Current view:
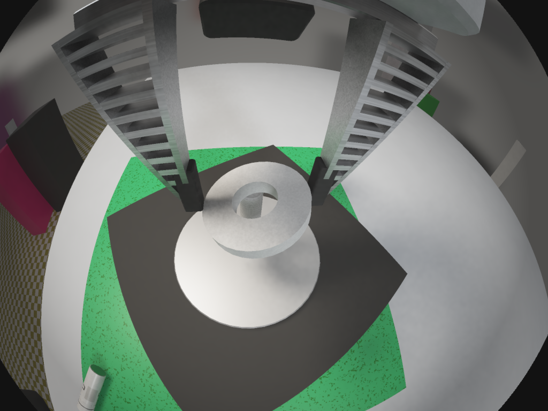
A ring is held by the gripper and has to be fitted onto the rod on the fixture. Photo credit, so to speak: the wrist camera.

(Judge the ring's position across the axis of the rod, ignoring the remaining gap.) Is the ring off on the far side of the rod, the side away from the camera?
No
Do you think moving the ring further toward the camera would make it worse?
Yes
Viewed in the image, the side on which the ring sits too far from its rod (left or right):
Right
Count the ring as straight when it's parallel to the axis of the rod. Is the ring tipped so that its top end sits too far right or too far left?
left
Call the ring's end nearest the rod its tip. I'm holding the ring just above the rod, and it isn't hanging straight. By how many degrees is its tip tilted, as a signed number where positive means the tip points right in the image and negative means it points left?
14°
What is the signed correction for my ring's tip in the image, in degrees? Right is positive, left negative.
-14°
